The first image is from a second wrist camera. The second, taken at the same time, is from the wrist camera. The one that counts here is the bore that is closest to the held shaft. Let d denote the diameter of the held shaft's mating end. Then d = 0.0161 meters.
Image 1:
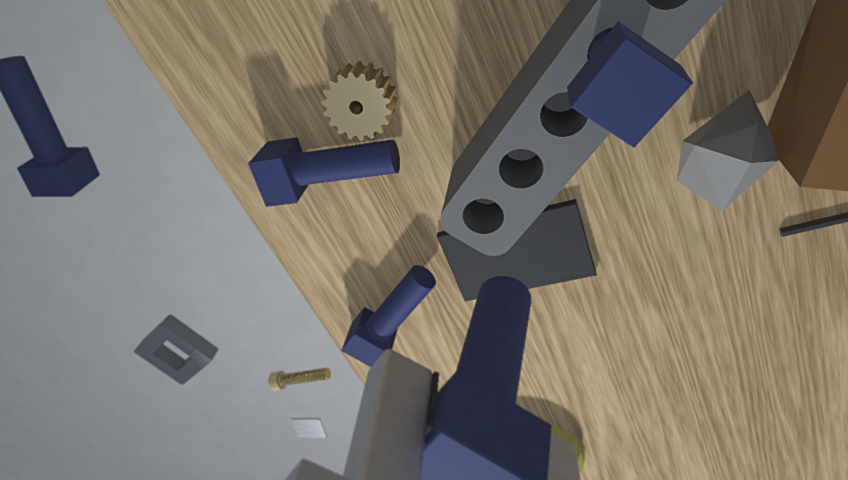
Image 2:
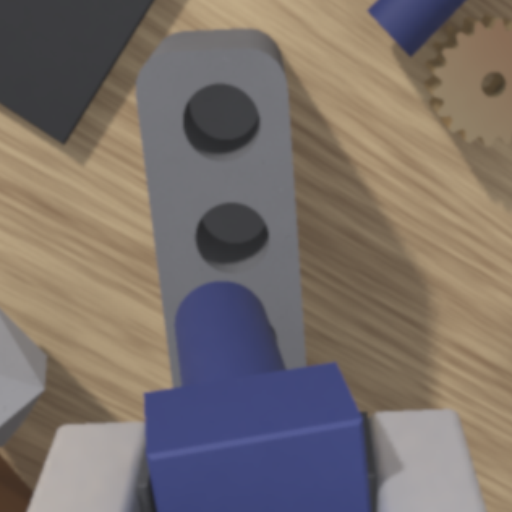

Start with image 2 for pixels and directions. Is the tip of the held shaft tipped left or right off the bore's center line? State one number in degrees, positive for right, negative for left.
-6
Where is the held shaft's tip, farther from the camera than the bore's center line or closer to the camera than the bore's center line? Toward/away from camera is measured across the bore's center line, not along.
closer
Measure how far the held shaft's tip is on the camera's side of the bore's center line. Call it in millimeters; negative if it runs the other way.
+6.4
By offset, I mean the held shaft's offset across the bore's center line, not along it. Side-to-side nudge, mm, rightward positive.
0.9 mm
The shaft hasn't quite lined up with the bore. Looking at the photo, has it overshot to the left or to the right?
It has overshot to the left.
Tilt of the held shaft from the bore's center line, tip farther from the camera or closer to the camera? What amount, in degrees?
farther, 1 deg
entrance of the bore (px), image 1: (521, 169)
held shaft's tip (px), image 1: (504, 298)
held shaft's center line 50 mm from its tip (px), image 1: (477, 423)
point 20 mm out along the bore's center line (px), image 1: (520, 193)
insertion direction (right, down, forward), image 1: [0.15, -0.56, 0.82]
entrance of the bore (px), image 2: (232, 238)
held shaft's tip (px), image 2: (221, 324)
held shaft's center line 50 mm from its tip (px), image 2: (252, 458)
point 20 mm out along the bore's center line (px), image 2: (230, 263)
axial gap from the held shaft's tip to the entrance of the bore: 75.1 mm
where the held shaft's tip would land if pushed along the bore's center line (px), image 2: (230, 212)
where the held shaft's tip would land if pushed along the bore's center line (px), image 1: (511, 180)
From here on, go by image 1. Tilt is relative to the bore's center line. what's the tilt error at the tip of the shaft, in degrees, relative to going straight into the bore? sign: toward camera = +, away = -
-4°
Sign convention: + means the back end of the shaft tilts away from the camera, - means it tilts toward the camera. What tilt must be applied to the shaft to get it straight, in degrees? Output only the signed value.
+4
